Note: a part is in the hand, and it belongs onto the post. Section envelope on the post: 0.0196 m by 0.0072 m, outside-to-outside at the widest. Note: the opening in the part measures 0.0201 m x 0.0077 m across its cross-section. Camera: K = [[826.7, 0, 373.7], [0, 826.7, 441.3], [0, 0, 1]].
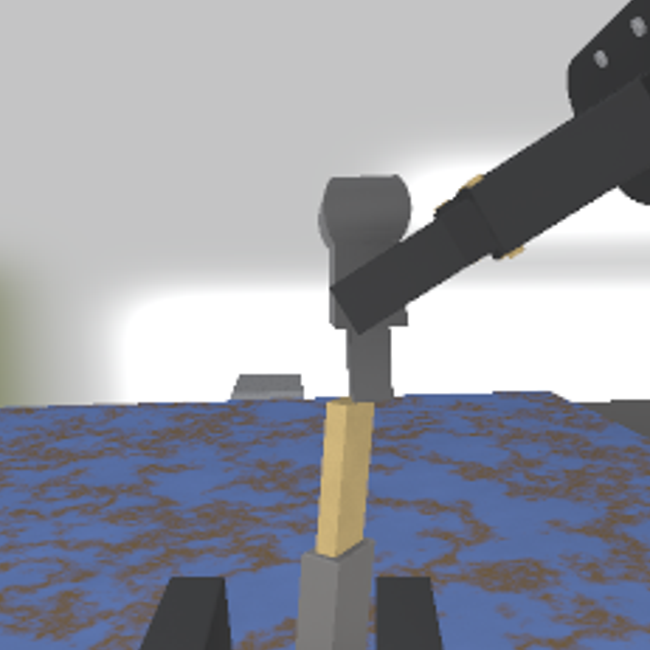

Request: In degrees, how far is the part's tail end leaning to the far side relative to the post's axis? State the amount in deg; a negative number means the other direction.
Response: +4

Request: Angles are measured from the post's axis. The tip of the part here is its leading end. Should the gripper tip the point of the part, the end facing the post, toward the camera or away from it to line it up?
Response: Away from it

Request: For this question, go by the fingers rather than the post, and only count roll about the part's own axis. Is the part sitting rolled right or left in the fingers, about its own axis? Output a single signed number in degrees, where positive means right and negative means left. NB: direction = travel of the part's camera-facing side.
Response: +3

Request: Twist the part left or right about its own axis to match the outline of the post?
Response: Left

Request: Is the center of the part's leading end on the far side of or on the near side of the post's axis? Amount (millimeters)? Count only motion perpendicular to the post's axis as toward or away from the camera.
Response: Unclear from this view: somewhere between 15.0 mm to the near side and 3.0 mm to the far side. A closer look or another angle would help.

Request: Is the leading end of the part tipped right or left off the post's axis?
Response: Right

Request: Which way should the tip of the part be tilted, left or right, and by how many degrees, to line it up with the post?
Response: Left, 8 degrees

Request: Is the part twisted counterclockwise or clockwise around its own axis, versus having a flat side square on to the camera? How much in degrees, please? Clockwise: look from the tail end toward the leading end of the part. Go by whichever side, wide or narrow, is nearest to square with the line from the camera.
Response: Counterclockwise, 5°

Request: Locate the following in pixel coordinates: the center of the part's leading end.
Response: (370, 396)

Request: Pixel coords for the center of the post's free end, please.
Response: (351, 399)

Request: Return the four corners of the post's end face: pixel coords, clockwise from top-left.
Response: (326, 401), (356, 392), (375, 396), (347, 405)

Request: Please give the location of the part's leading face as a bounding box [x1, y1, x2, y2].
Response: [347, 390, 394, 403]

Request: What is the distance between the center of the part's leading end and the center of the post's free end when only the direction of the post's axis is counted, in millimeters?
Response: 2.0 mm

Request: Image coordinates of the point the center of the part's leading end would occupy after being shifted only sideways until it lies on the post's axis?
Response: (352, 393)

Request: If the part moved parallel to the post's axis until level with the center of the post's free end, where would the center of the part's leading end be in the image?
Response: (369, 402)
